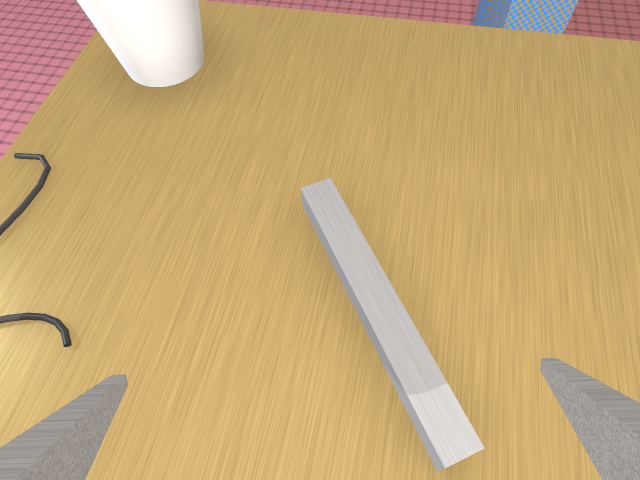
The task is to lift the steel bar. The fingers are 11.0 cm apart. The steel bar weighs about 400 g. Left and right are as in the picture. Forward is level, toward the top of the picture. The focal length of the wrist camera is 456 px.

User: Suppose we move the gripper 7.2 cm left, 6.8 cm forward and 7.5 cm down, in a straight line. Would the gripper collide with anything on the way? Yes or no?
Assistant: No
